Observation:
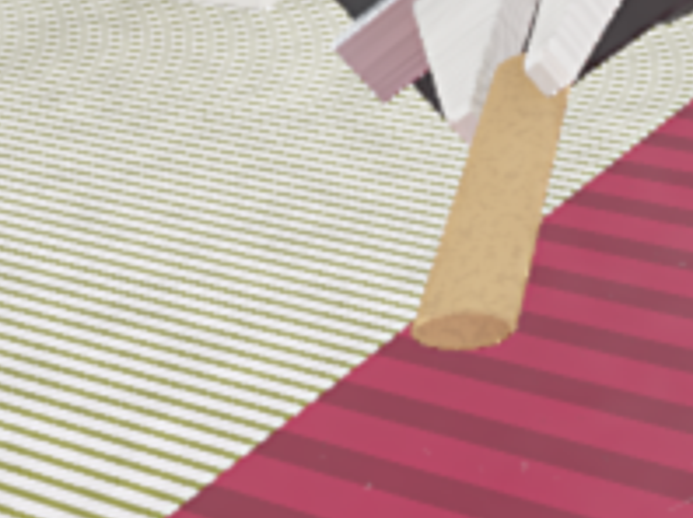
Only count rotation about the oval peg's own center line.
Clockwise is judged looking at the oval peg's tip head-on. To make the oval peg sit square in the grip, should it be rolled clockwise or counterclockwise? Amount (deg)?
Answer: counterclockwise, 30°
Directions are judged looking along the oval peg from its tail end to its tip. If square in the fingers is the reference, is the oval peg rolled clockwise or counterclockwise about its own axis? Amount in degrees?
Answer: counterclockwise, 30°
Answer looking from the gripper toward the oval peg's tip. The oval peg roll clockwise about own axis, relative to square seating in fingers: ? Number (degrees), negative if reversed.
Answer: -30
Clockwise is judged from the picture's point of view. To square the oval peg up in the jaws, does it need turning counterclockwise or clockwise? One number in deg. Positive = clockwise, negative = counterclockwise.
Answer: -30
